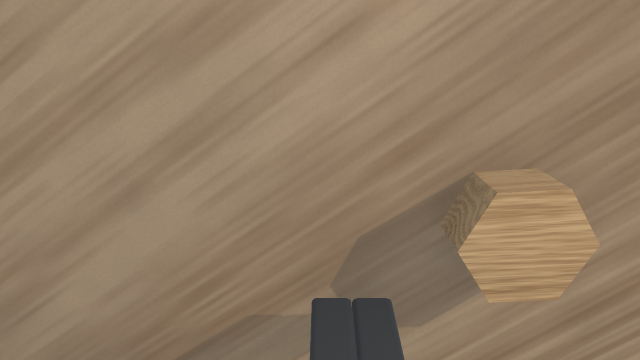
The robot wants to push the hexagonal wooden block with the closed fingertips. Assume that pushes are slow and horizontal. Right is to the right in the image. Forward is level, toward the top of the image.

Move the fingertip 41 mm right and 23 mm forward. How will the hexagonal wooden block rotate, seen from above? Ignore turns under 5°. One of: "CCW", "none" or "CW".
none

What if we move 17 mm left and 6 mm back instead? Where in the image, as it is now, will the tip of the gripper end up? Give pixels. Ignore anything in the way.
(301, 326)

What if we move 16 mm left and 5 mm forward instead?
(302, 300)

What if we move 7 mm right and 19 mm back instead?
(369, 358)
